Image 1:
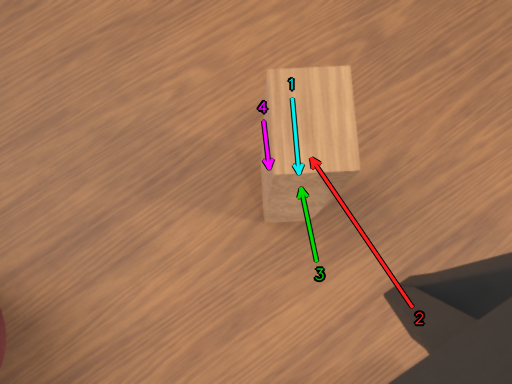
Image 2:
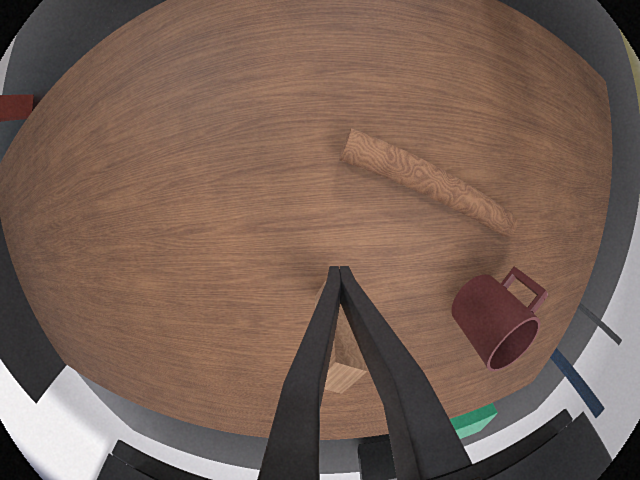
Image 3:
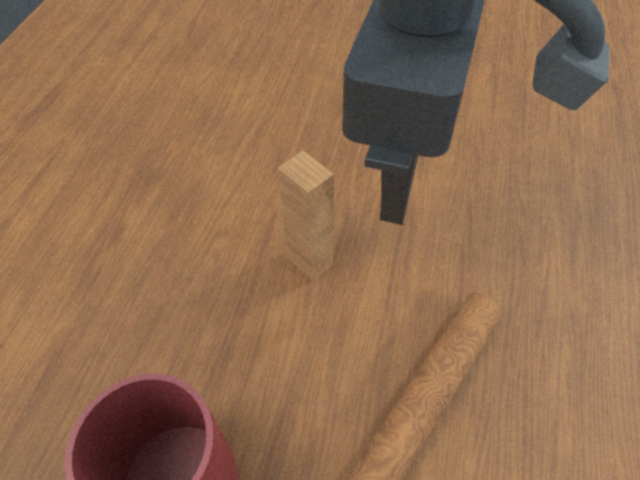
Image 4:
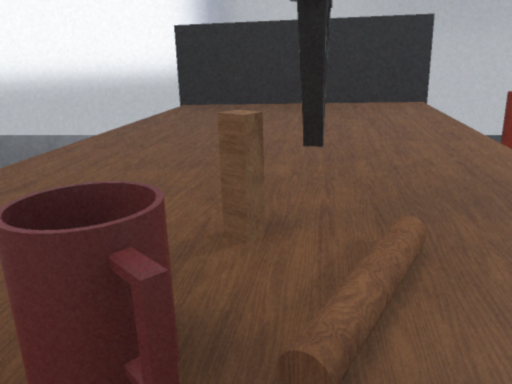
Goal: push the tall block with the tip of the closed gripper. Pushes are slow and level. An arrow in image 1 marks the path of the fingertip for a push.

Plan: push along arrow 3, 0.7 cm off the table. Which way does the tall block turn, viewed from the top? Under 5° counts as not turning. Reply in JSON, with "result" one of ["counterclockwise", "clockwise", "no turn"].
{"result": "counterclockwise"}
